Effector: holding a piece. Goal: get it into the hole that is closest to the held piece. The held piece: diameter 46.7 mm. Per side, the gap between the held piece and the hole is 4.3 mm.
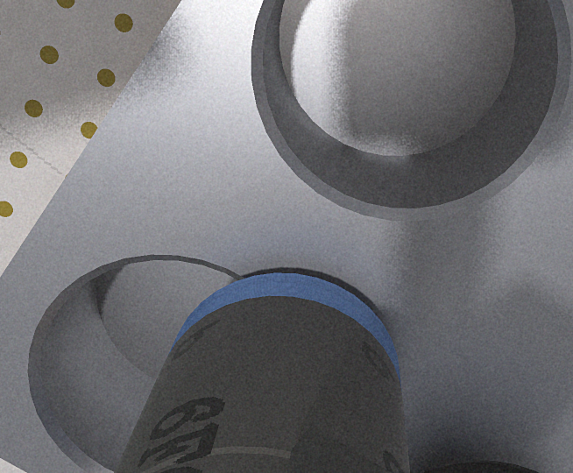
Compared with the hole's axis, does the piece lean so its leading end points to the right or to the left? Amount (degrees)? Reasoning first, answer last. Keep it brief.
Leading end at [285, 374]
30 mm back along its center line: [271, 461]
If it were straight, that would be at [274, 463]
The difference has a component of 2.9 px to the left
At about 5.84 px/mm, that's 2.9 / 5.84 = 0.5 mm
Its tail end leans asin(0.5 / 30) = 1° that way, so its leading end points to the right
Answer: 1 degree right

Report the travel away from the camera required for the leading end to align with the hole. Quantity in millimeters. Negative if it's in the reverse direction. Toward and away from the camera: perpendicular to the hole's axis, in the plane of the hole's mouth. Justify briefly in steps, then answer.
Leading end at [285, 374], hole at [170, 384]
Gap along the axis ≈ 4.4 mm
Pushed straight in, it lands at [287, 363]
Its miss has a component of 47.4 px nearer to the camera
Scale that way ≈ 4.16 px/mm
Offset = 47.4 / 4.16 = 11.4 mm
Answer: 11.4

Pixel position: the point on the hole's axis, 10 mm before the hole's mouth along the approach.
[160, 410]

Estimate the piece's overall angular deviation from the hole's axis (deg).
1
